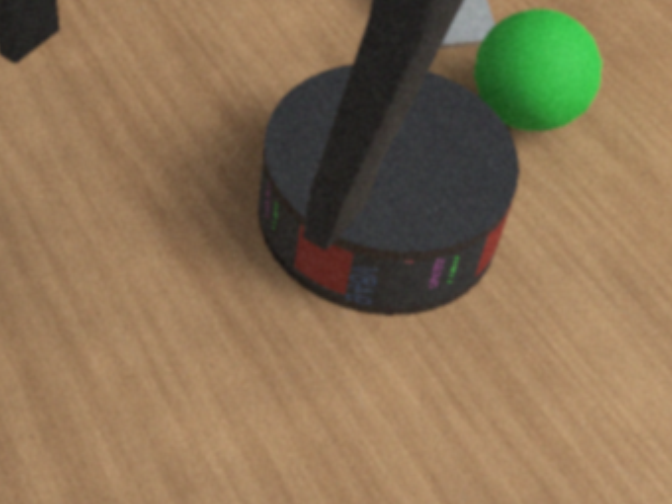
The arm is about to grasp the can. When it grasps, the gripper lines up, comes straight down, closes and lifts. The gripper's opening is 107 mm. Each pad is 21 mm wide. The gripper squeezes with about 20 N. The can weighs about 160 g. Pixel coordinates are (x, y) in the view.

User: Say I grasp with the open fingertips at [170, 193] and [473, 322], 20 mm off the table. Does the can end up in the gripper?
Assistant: No.
